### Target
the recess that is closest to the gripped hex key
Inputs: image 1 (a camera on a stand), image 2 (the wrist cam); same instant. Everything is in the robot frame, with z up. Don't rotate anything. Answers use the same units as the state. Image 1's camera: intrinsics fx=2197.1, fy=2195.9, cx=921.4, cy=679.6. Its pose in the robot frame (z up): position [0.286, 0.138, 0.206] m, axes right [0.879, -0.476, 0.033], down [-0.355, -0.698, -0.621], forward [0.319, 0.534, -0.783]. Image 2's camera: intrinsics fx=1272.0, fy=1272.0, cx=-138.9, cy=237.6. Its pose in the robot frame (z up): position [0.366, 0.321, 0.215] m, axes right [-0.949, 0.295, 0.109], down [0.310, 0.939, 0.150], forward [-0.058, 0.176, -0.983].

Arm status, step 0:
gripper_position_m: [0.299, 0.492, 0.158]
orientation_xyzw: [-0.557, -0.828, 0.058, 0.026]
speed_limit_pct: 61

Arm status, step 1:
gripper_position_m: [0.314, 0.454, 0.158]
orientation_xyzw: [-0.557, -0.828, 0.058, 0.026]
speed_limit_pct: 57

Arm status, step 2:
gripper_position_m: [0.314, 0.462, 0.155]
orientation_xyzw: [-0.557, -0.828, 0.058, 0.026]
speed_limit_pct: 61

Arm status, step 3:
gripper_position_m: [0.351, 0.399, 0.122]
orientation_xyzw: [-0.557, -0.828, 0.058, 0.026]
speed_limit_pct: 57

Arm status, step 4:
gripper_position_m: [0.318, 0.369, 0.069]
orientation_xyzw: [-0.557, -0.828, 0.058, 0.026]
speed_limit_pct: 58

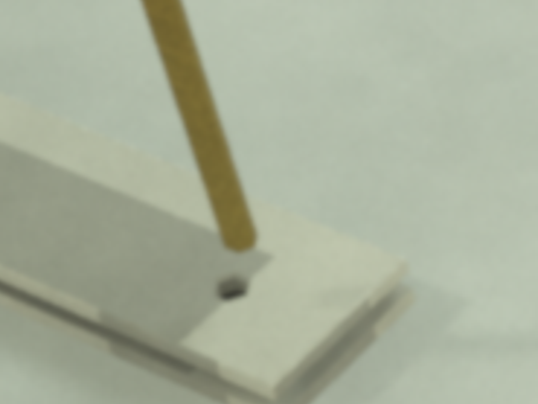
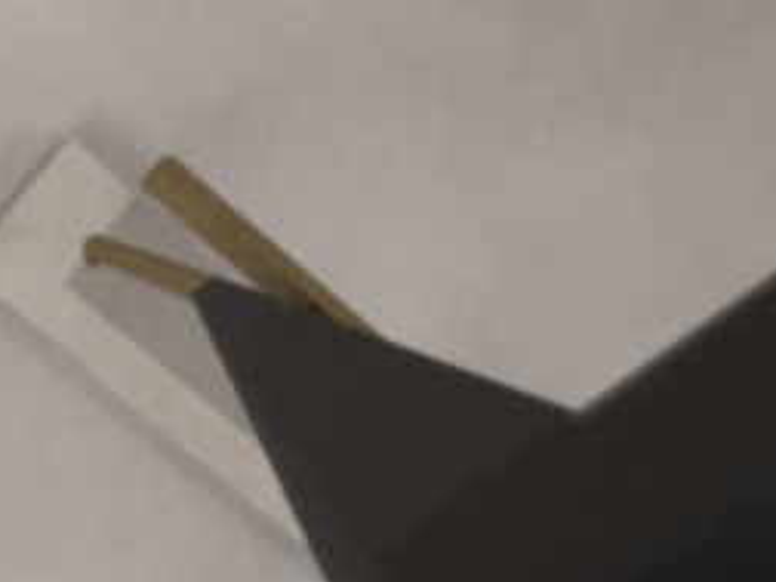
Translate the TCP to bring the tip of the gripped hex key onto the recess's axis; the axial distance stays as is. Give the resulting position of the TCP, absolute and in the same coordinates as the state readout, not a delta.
[0.316, 0.373, 0.069]

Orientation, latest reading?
[-0.557, -0.828, 0.058, 0.026]

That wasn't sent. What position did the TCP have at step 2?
[0.314, 0.462, 0.155]
